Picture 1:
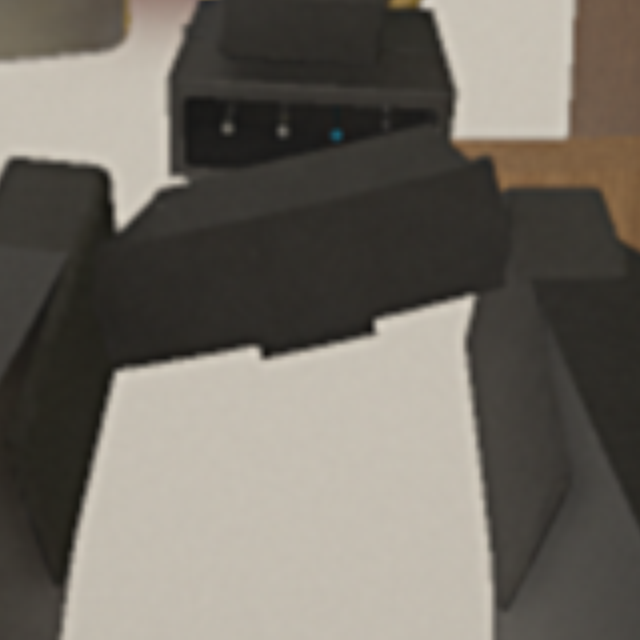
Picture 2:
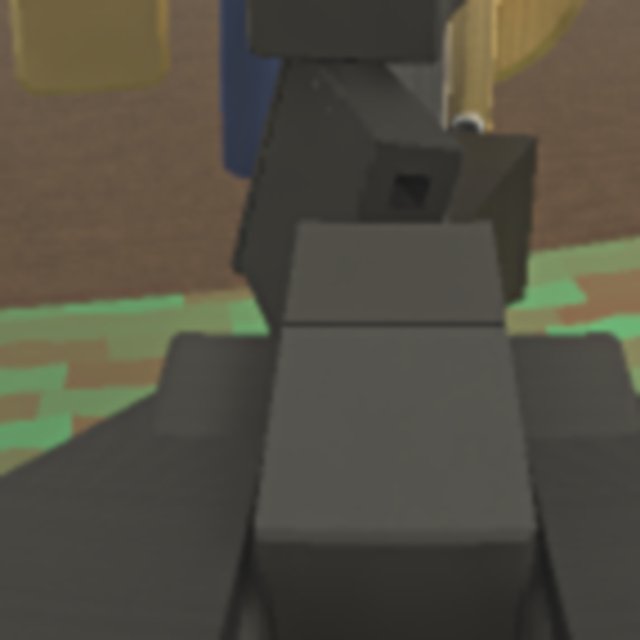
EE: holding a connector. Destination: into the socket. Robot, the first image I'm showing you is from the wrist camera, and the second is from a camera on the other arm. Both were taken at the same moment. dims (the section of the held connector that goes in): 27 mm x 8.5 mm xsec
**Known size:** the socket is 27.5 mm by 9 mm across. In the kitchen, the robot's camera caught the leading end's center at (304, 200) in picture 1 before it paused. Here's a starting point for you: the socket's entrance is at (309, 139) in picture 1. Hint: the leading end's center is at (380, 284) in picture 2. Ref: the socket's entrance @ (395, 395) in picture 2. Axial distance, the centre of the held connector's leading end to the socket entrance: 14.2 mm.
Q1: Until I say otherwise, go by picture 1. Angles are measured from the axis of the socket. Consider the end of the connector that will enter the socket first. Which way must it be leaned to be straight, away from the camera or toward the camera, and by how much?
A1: Toward the camera, 21°
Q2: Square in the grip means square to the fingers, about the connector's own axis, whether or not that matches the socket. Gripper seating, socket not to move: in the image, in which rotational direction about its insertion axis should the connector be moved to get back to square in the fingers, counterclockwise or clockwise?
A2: Clockwise
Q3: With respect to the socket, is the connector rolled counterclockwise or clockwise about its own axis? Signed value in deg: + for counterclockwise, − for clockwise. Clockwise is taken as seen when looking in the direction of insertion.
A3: +17
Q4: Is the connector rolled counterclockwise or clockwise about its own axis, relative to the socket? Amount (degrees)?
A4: counterclockwise, 17°
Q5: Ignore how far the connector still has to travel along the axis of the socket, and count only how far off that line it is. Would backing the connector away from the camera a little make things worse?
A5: No
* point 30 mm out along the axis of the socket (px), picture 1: (299, 319)
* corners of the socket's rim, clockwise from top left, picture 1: (182, 94), (440, 108), (431, 180), (183, 167)
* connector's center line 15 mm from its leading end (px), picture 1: (301, 238)
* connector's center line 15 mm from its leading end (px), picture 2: (326, 199)
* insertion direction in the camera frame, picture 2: [0.00, 0.41, -0.91]
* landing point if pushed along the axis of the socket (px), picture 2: (377, 394)
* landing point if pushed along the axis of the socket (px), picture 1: (308, 129)
